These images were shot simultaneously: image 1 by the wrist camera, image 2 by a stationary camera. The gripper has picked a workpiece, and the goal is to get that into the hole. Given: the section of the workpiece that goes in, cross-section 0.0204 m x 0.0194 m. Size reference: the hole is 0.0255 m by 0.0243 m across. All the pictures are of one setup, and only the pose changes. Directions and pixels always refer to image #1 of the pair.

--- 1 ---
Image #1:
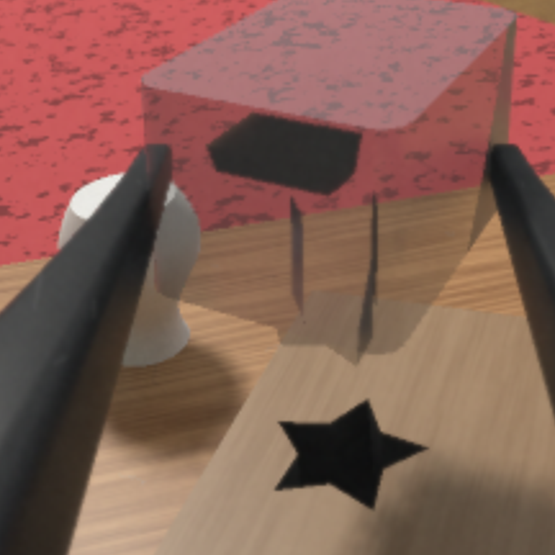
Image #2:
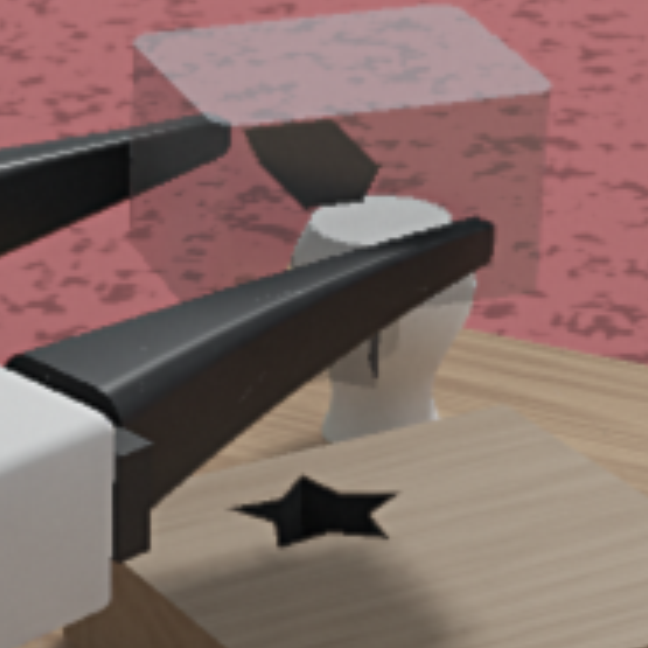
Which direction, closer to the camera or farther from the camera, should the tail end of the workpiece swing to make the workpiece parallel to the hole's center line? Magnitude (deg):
0°
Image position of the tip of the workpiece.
(342, 325)

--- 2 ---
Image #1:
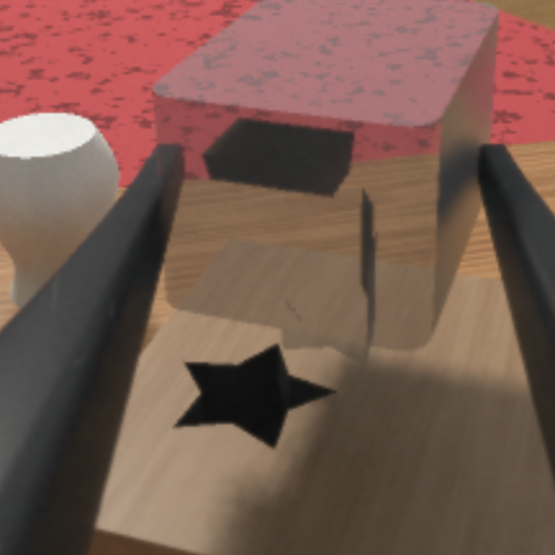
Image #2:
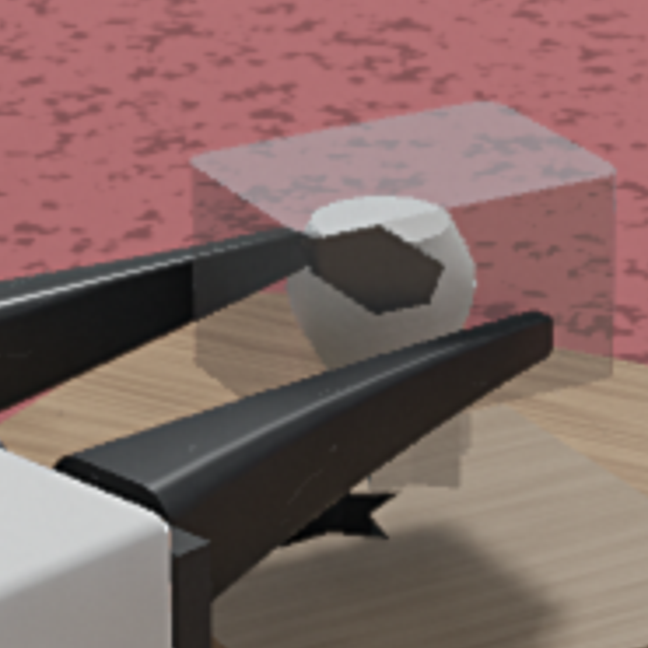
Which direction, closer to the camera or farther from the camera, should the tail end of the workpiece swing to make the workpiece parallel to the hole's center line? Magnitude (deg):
0°
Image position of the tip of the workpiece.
(341, 325)
